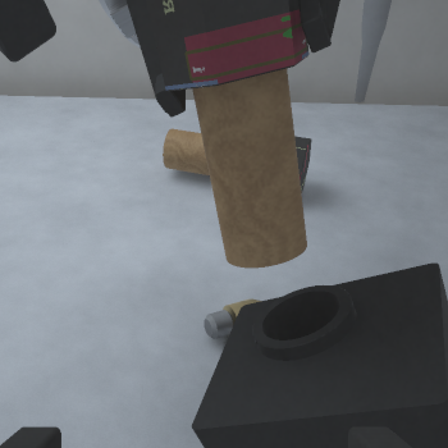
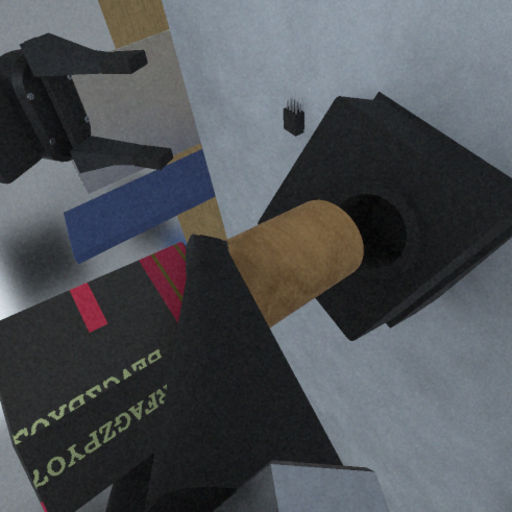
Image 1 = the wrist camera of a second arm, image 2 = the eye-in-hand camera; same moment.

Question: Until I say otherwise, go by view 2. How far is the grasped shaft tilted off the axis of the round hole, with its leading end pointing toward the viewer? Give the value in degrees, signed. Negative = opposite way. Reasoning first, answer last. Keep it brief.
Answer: If it were straight, the grasped shaft would be seen about 37° from end-on
It's seen about 45° from end-on
Its rear end leans 45 - 37 = 8° away from the viewer, so its leading end points toward the viewer
Final answer: 8
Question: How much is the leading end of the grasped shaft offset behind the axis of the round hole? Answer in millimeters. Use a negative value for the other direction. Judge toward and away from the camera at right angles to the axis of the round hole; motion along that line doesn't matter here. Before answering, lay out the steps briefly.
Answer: View 2: leading end at (325, 238), round hole at (366, 231)
View 1: leading end at (266, 250), round hole at (299, 314)
Let g be the gap along the axis, d the offset away from view 2's camera, and s the offset downward in view 2
s ≈ -1.5 mm
In view 2 it looks 14.8 mm out along the axis: 0.52 g + 0.86 d + 0.01 s = 14.8
In view 1 it looks 28.2 mm out along the axis: 0.86 g - 0.39 d + 0.32 s = 28.2
Solving: g = 32.3 mm, d = -2.3 mm
Final answer: -2.3
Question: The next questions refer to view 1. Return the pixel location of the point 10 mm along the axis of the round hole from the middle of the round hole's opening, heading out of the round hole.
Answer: (291, 295)
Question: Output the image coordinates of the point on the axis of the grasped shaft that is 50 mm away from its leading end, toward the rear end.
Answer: (244, 115)
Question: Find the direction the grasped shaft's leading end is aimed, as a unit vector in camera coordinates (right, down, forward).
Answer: [0.20, 0.84, 0.50]
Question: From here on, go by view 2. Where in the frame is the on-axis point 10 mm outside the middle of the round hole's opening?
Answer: (354, 234)
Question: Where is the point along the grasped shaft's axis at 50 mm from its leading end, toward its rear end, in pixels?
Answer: (227, 292)
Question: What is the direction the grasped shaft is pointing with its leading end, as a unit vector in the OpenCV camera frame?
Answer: [0.82, -0.31, 0.48]
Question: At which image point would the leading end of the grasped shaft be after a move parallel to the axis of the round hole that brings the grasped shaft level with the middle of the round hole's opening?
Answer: (370, 226)
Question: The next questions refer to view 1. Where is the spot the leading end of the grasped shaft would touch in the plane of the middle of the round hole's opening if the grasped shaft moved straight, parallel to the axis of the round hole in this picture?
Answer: (293, 316)
